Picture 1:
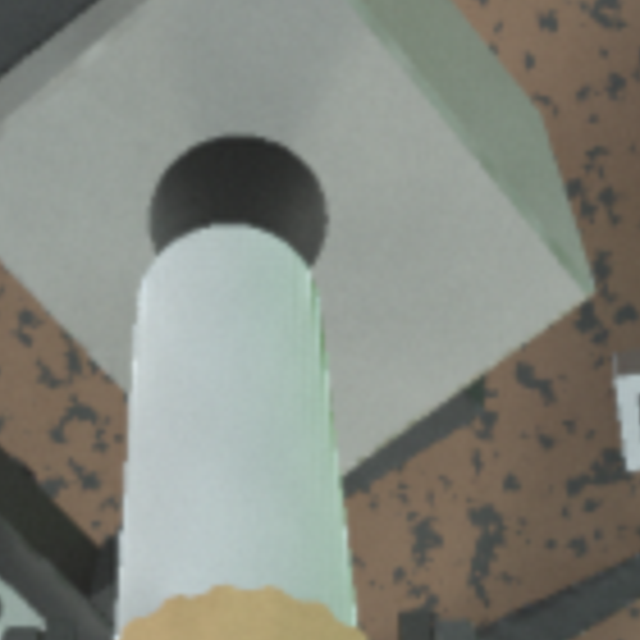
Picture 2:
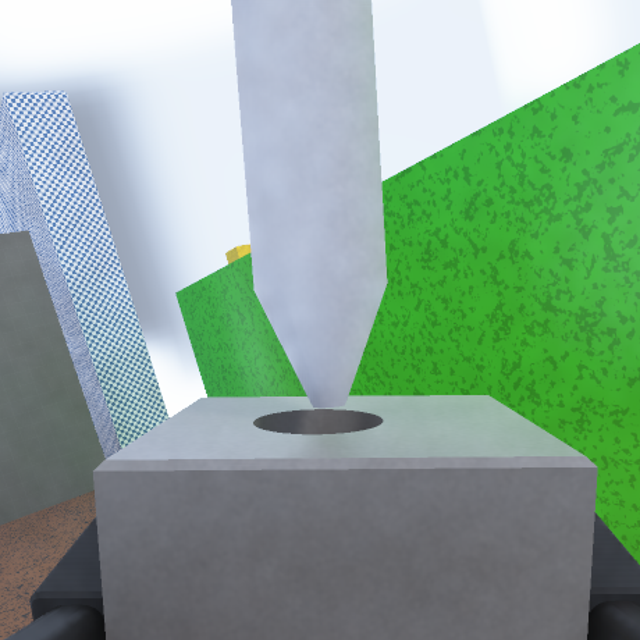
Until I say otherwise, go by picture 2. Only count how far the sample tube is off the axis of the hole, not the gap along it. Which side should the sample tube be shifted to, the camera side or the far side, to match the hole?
The far side, 3 mm.
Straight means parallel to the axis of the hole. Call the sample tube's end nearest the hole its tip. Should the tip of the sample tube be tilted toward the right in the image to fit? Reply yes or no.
no
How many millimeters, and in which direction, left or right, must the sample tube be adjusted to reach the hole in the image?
1 mm, left
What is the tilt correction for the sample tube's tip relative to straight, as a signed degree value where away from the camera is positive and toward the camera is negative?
+2.8°
